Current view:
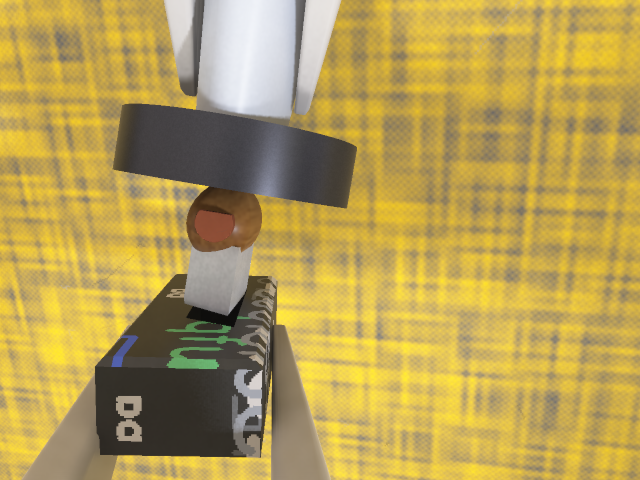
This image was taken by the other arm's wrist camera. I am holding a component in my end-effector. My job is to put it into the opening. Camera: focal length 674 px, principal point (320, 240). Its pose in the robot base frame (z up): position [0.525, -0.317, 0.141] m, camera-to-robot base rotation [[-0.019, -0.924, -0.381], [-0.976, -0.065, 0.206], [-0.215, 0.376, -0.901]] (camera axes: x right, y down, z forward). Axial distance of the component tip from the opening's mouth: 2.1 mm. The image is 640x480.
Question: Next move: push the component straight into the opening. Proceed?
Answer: Not yet. Tilt the component's rear end 9° left and 5° toward the camera, pivoting on its tip. Roll it 2° counterclockwise, as seen from its rear end. Move the component 4 mm away from the camera. Then guide it straight in.

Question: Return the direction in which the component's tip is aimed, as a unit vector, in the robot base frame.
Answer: [-0.93, 0.11, 0.35]

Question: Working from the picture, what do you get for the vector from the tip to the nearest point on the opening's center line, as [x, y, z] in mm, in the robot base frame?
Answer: [-0.8, 0.9, -3.6]

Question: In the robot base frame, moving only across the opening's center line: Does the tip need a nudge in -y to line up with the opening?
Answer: No

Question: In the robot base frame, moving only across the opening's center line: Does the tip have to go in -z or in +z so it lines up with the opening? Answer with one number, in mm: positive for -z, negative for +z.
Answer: 4

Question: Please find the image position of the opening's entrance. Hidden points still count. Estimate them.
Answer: (217, 305)

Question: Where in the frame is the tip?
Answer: (215, 300)

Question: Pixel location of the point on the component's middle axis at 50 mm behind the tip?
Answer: (255, 47)

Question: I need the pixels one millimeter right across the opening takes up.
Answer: 5.0

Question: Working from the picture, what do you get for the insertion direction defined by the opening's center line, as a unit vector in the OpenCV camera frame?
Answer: [-0.03, 0.99, 0.16]

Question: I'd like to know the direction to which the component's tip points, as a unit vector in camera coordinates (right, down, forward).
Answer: [-0.17, 0.98, 0.06]

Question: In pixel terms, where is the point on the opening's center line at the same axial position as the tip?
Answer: (217, 295)

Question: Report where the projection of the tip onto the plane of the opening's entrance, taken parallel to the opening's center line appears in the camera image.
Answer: (214, 310)
